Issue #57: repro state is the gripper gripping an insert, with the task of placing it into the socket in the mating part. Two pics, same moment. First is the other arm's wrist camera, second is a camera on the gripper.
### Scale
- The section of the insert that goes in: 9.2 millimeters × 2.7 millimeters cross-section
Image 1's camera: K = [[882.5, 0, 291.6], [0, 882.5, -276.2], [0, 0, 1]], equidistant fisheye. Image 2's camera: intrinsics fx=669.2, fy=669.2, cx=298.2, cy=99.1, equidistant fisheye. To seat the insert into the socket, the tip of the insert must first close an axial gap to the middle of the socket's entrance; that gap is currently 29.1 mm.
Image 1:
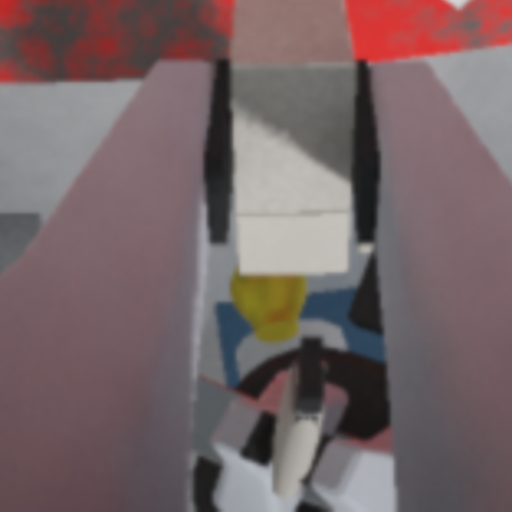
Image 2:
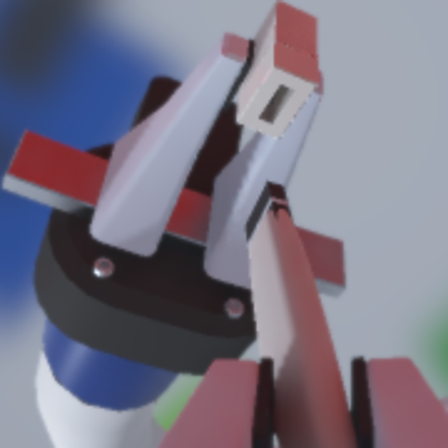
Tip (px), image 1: [312, 367]
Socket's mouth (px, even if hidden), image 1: [290, 218]
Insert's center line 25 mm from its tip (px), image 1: [297, 427]
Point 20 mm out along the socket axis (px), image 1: [290, 341]
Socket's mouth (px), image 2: [276, 104]
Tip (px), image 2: [263, 205]
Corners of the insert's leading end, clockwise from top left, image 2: [267, 180], [282, 185], [260, 228], [245, 224]
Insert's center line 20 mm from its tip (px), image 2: [282, 294]
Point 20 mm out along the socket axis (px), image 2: [272, 180]
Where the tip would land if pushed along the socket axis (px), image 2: [270, 89]
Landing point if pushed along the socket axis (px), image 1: [316, 199]
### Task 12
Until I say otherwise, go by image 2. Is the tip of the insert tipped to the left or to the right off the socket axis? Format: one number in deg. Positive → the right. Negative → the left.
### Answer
-9
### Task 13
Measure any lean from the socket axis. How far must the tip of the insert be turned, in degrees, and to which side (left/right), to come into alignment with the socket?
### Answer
9 degrees, right
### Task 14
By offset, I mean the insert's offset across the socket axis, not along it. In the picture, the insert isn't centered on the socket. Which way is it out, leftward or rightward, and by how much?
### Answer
Leftward, 1 mm
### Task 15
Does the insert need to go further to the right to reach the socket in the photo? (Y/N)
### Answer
Y
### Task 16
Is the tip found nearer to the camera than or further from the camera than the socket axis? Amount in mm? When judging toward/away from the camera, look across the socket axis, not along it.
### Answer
4 mm nearer
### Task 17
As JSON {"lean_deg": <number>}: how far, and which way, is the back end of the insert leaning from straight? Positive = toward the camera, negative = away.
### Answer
{"lean_deg": 12}
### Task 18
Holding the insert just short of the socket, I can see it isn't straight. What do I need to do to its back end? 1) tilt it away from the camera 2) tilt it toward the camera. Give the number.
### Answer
1
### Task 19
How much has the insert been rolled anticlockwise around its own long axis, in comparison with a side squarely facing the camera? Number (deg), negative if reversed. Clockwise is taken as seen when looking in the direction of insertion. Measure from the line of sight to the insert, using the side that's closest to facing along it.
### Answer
-32
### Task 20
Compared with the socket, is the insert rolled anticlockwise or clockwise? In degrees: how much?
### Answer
3° anticlockwise
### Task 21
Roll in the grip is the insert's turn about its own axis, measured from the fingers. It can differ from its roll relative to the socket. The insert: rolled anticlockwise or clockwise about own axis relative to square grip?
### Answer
Clockwise
